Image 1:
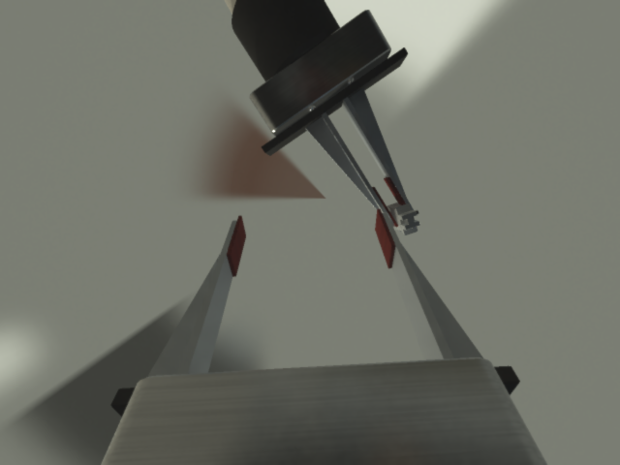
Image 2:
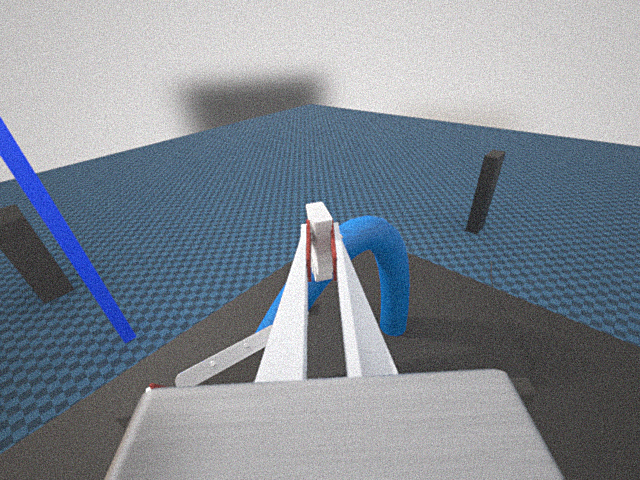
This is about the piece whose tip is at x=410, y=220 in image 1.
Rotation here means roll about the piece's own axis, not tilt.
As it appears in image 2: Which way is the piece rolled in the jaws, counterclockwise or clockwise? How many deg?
13 degrees counterclockwise

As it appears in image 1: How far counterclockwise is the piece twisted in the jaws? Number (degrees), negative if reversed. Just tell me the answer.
-13

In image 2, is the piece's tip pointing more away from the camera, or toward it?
away

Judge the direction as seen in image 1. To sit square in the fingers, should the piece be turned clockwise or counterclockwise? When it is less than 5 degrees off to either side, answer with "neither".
counterclockwise
